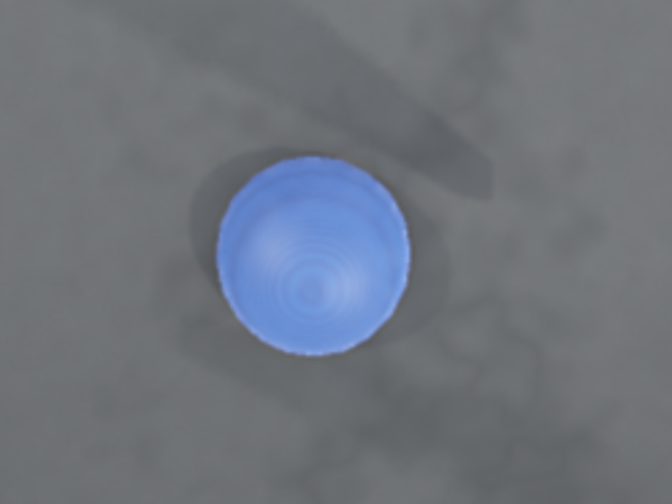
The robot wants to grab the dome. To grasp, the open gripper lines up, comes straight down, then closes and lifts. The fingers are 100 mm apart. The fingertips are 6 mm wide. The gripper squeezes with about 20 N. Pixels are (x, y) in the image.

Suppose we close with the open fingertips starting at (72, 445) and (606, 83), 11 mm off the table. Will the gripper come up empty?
Yes.
